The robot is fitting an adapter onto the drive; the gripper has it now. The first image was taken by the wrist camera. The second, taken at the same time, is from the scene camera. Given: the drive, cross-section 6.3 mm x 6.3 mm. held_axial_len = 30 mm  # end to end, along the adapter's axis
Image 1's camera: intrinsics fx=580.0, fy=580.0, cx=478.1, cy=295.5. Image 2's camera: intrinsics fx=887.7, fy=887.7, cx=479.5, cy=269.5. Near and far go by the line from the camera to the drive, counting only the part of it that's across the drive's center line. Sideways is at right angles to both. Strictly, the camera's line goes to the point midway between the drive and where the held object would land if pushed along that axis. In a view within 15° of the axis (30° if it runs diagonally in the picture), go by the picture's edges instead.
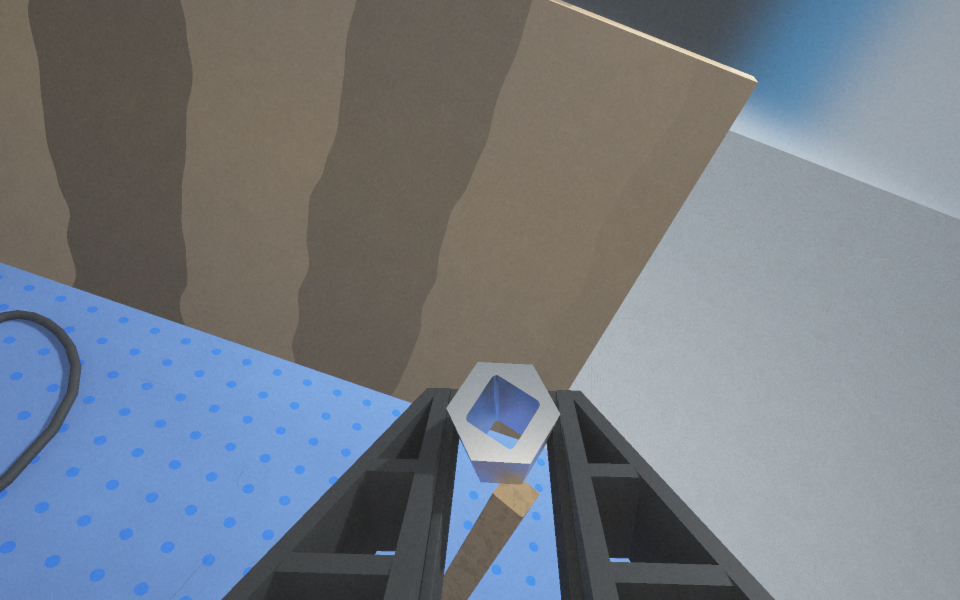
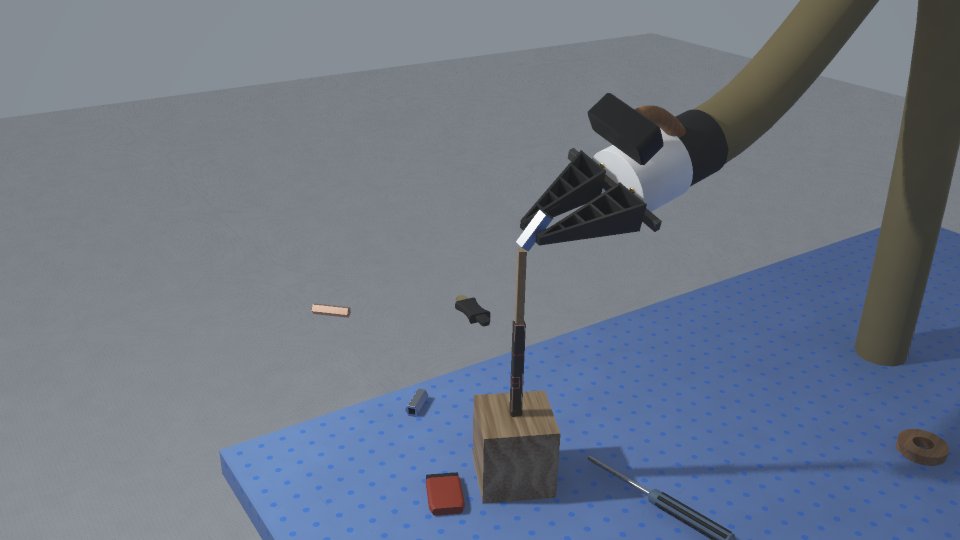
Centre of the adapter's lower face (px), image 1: (502, 446)
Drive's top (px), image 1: (516, 493)
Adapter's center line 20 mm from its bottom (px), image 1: (502, 426)
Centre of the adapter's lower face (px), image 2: (522, 246)
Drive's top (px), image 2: (522, 250)
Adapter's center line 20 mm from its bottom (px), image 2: (538, 225)
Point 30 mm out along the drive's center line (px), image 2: (523, 213)
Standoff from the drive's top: 6 mm
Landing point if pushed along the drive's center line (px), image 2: (522, 253)
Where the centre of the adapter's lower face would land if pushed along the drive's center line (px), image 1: (491, 467)
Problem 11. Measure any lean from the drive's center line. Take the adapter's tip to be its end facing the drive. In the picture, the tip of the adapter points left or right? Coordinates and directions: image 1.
right
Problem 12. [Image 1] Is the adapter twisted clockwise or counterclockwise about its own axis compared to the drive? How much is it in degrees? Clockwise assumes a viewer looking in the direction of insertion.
Counterclockwise, 5 degrees
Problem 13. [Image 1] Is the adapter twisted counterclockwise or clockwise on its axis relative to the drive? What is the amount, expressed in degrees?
Counterclockwise, 5 degrees
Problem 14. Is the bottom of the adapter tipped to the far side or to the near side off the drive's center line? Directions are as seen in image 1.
Far side
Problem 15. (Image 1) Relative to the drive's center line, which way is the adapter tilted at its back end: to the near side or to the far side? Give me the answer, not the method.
Near side
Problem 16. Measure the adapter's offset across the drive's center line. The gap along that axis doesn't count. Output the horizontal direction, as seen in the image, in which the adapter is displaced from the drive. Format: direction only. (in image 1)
left
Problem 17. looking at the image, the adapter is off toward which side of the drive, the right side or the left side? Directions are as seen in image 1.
the left side
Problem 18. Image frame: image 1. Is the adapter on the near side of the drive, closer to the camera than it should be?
No
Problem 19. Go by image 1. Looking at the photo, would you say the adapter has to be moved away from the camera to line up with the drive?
No
